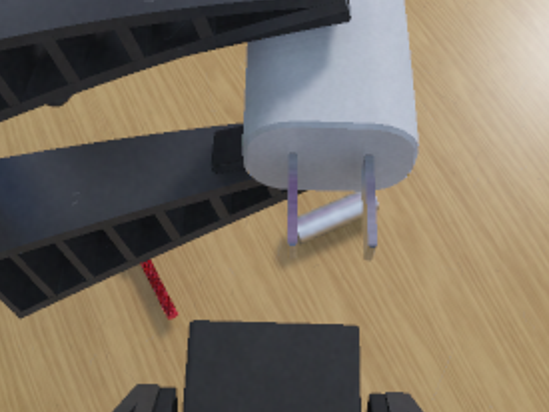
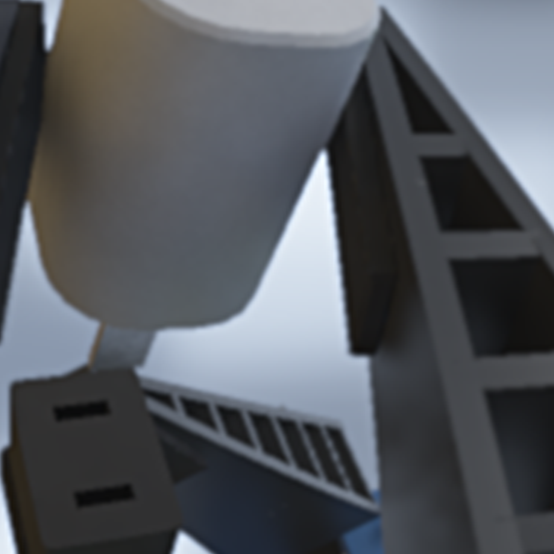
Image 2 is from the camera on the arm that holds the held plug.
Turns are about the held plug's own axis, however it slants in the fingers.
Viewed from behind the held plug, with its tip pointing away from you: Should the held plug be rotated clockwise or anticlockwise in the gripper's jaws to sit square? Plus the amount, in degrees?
Clockwise, 16 degrees
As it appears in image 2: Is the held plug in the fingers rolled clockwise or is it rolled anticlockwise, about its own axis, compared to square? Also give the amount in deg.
Anticlockwise, 16 degrees
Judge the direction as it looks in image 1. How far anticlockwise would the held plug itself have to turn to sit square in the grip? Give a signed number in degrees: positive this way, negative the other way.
16
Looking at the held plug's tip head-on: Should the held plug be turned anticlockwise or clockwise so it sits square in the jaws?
Anticlockwise
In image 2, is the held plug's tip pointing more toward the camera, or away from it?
Away
